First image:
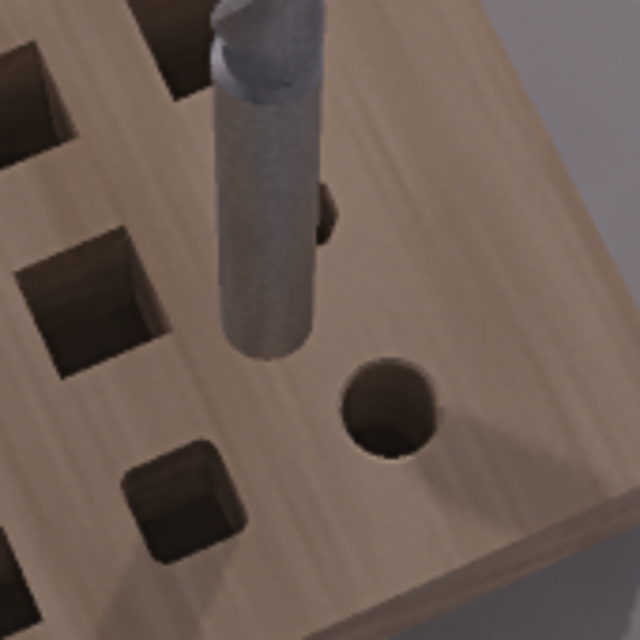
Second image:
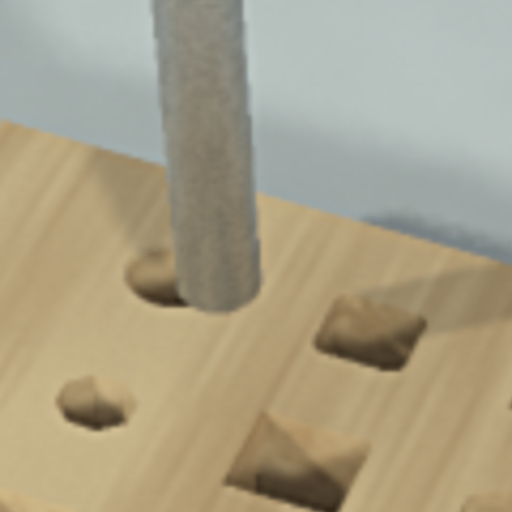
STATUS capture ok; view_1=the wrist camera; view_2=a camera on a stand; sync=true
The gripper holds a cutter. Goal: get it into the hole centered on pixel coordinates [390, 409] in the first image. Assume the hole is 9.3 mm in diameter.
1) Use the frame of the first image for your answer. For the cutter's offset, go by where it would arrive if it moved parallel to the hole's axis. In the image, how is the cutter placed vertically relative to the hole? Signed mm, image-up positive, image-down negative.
+5.9 mm

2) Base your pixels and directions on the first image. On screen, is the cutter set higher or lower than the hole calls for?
higher

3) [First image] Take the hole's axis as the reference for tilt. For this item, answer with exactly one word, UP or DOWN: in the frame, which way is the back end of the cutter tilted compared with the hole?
UP

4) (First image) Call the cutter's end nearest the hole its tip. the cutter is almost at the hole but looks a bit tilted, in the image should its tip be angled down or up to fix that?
its tip should be angled up.

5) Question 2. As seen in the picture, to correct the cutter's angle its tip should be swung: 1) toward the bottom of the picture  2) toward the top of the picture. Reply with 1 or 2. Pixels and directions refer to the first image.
2

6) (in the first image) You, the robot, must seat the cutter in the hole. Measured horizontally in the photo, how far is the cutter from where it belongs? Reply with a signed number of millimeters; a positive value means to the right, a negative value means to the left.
-11.8 mm

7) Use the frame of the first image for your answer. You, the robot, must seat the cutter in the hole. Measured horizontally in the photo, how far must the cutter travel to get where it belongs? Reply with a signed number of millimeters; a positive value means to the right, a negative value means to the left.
+11.8 mm
